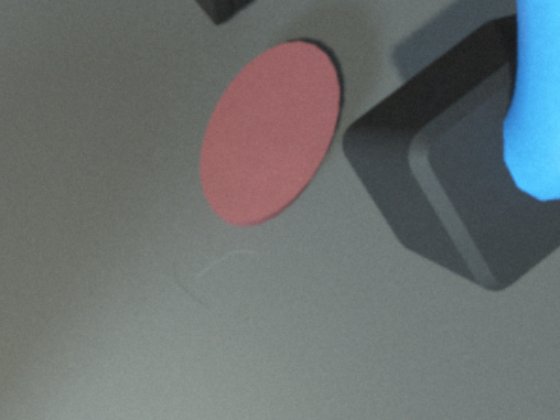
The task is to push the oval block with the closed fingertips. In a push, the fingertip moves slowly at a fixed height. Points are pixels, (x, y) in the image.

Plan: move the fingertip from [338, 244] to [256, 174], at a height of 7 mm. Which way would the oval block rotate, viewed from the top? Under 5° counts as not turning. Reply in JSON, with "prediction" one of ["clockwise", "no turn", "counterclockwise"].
{"prediction": "clockwise"}
